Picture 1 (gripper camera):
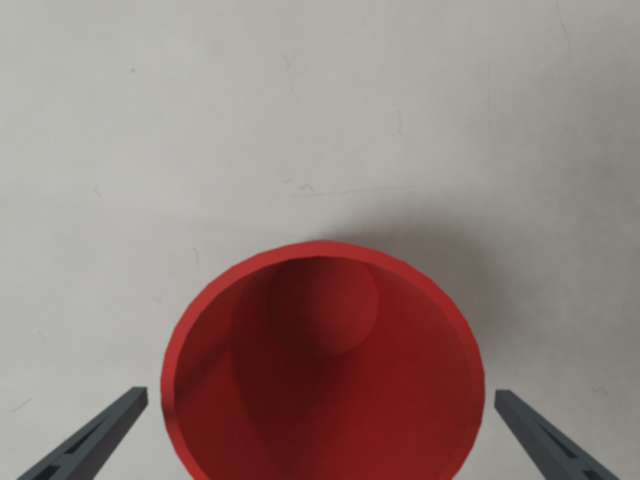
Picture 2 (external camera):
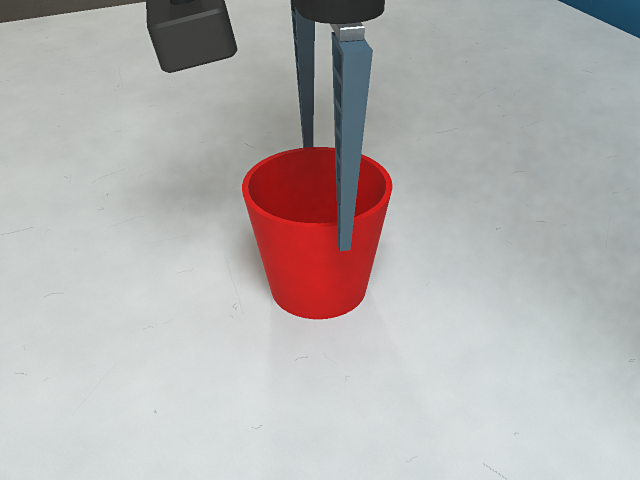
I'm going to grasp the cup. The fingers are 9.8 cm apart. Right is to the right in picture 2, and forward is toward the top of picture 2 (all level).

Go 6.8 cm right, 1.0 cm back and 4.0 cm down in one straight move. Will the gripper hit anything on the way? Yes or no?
No
